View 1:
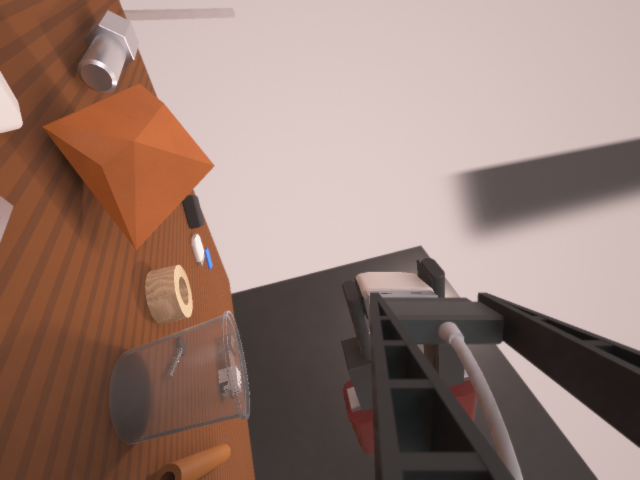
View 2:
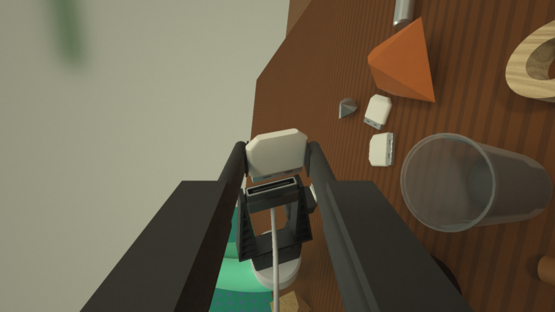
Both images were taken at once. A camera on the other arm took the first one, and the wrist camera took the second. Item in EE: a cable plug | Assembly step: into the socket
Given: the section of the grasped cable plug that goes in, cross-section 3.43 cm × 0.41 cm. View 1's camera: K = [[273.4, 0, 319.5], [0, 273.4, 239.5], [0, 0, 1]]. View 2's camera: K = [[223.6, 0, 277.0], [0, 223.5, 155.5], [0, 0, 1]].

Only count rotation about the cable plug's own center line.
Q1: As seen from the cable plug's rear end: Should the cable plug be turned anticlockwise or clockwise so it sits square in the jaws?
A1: Clockwise
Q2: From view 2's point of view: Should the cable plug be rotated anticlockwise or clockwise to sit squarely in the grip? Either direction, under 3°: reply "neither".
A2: Clockwise
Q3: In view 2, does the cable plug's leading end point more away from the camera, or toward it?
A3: Away
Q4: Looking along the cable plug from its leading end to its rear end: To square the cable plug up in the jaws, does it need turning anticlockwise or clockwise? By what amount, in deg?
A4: Anticlockwise, 17°
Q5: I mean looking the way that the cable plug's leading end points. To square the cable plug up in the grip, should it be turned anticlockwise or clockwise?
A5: Clockwise
